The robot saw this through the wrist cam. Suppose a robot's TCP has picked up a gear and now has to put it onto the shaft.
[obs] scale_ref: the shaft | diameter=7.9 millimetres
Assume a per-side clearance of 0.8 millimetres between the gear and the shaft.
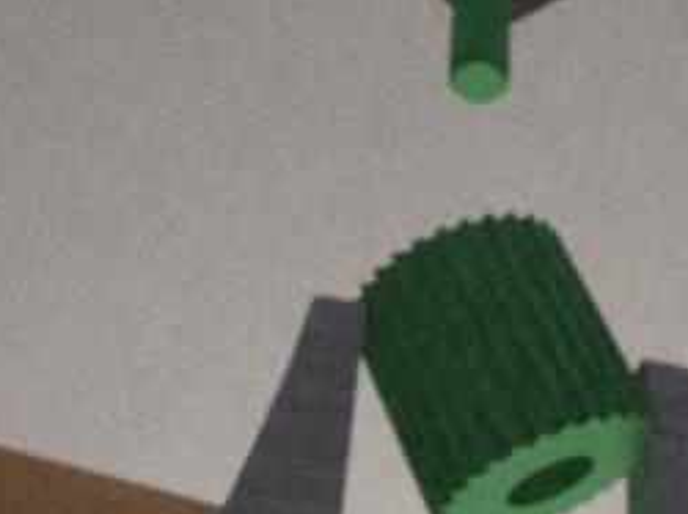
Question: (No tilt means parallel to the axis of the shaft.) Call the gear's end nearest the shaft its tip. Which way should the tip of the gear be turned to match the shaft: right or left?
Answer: Right

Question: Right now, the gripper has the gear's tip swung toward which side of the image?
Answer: Left

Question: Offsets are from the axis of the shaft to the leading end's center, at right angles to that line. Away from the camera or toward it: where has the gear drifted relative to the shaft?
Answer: Toward it

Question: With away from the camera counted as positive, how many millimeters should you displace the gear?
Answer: 1.5 mm

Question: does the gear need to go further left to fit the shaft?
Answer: no

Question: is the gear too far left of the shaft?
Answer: yes

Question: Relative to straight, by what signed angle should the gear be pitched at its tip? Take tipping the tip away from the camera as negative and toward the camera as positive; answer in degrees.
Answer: -11°

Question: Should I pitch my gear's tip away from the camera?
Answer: Yes.
